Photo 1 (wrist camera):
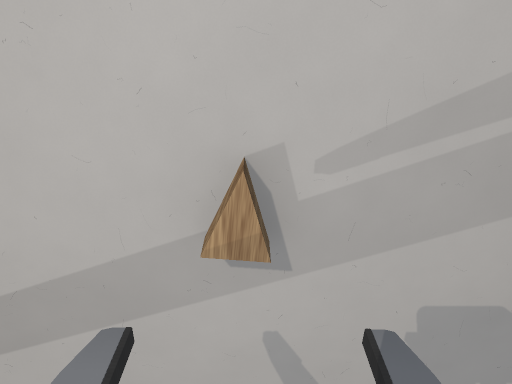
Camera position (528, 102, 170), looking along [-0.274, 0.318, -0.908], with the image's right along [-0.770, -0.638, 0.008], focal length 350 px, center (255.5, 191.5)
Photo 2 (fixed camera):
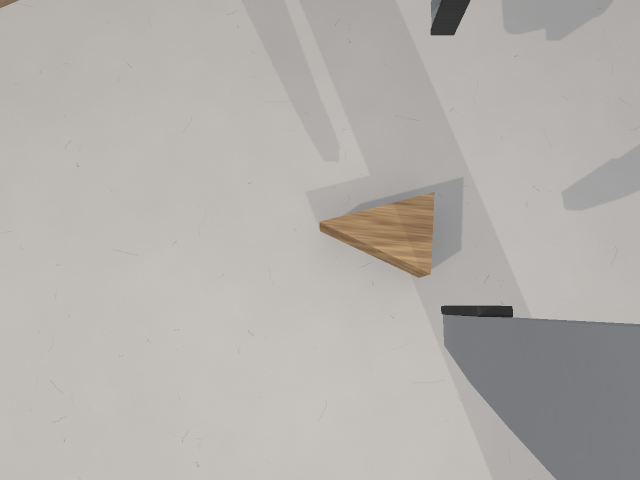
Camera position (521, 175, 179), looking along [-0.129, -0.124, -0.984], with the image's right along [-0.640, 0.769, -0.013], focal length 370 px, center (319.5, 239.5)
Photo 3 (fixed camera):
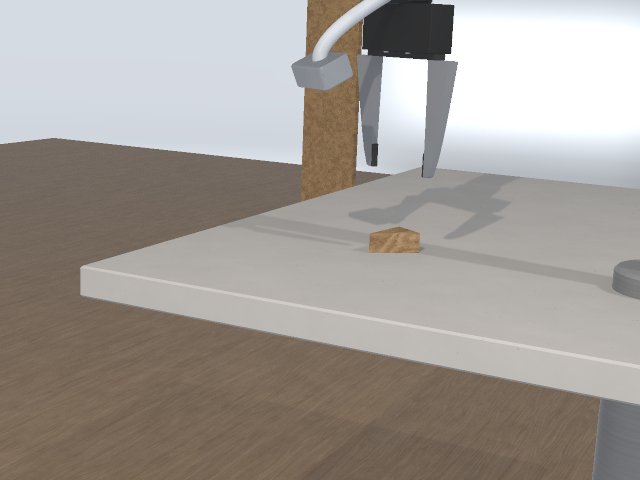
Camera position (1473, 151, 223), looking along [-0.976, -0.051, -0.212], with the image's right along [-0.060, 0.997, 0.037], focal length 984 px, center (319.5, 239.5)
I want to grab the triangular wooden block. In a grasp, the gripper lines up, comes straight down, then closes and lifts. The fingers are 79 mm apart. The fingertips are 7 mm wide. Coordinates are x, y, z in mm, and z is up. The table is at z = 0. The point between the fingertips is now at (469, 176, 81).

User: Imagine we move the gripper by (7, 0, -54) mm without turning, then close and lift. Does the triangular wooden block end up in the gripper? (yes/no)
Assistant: no

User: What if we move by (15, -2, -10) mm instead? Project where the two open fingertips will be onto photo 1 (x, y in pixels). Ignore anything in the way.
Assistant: (107, 289) and (329, 290)
